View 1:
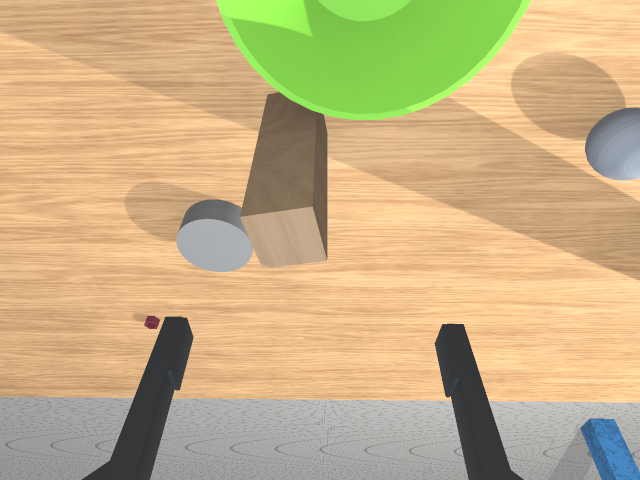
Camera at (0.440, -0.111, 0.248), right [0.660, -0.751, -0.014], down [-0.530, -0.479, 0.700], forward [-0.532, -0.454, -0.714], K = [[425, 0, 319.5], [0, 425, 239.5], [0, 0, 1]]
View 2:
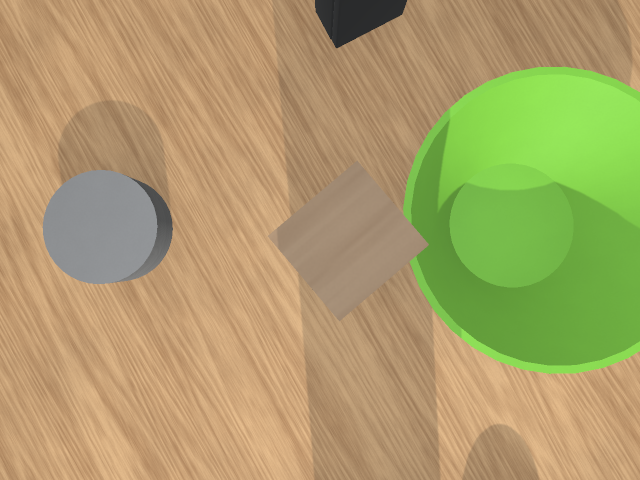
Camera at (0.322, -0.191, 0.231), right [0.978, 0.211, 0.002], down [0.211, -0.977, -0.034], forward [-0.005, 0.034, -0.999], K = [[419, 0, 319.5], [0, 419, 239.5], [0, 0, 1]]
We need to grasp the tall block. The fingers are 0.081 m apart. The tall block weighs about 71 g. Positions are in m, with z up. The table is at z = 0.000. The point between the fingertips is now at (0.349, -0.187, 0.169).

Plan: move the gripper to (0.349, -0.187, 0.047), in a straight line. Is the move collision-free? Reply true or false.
true

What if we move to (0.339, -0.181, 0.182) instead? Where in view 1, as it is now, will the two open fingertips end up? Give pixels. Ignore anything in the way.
(147, 366) and (408, 372)

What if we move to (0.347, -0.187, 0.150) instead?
(199, 285) and (424, 290)

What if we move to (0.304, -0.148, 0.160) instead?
(36, 316) and (264, 322)

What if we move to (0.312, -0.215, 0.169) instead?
(207, 392) and (407, 397)
